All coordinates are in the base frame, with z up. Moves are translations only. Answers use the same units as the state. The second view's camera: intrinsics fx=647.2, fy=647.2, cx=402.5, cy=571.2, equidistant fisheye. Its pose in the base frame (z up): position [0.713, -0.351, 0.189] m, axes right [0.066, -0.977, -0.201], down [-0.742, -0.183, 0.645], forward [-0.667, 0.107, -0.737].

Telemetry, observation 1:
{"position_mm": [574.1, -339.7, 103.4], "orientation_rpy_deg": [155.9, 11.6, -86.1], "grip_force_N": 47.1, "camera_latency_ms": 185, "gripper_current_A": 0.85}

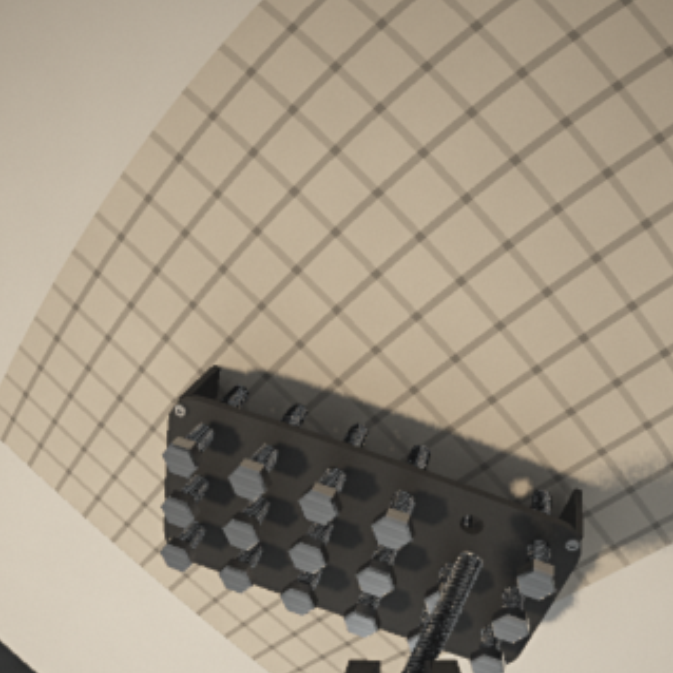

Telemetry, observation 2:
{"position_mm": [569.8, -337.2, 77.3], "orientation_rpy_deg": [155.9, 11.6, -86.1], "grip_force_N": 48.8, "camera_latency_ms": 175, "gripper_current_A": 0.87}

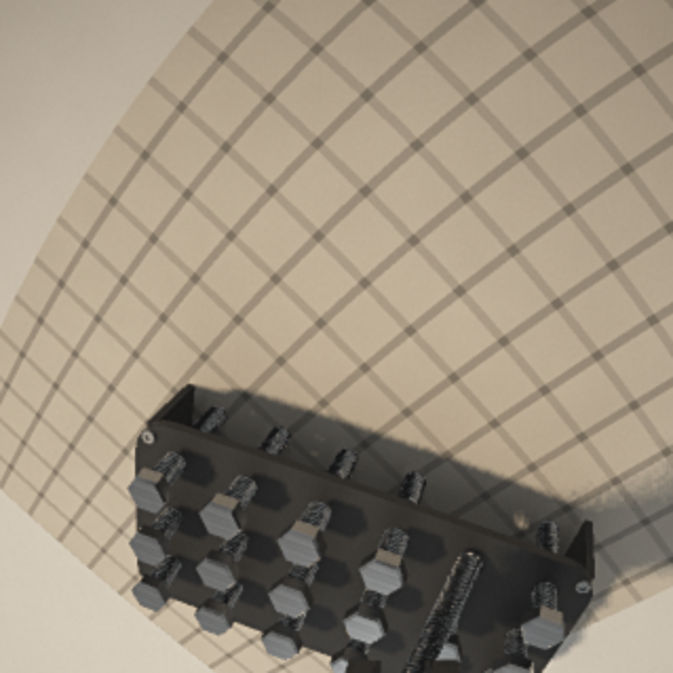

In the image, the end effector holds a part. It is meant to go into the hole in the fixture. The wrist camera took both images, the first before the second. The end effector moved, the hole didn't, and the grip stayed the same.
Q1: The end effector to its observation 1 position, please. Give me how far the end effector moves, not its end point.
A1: [4.3, -2.5, 26.1]
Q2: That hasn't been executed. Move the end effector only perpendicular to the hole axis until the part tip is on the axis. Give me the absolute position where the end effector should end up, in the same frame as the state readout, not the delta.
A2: [566.4, -337.6, 77.3]
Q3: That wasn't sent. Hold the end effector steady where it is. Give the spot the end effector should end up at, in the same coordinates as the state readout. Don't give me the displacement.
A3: [569.8, -337.2, 77.3]
